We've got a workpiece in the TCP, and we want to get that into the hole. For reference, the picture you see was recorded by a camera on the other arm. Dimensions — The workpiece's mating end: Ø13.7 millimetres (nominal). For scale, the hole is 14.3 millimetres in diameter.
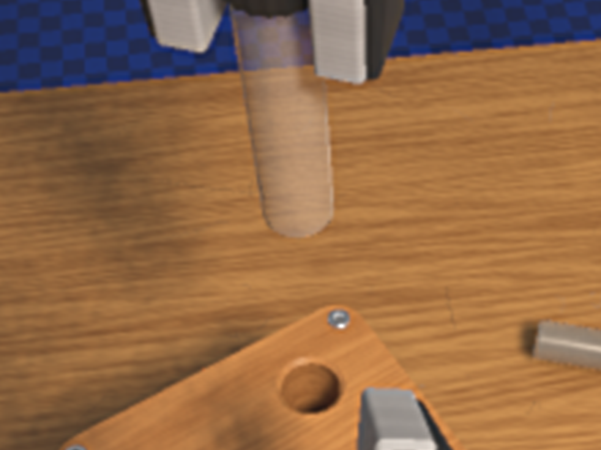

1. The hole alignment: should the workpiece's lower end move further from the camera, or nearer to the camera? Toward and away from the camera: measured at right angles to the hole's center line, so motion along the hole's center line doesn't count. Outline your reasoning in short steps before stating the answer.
Tip at (298, 212), hole at (310, 385)
Gap along the axis ≈ 55.8 mm
Pushed straight in, it lands at (316, 374)
Its miss has a component of 10.4 px further from the camera
Scale that way ≈ 3.52 px/mm
Offset = 10.4 / 3.52 = 3.0 mm
Answer: nearer

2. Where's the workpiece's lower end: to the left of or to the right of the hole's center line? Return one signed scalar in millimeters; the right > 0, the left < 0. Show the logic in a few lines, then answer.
Tip at (298, 212), hole at (310, 385)
Gap along the axis ≈ 55.8 mm
Pushed straight in, it lands at (316, 374)
Its miss has a component of 7.1 px to the right
Scale that way ≈ 4.18 px/mm
Offset = 7.1 / 4.18 = 1.7 mm
Answer: 1.7
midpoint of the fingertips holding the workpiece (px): (278, 20)
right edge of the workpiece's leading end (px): (330, 209)
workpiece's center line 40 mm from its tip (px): (278, 33)
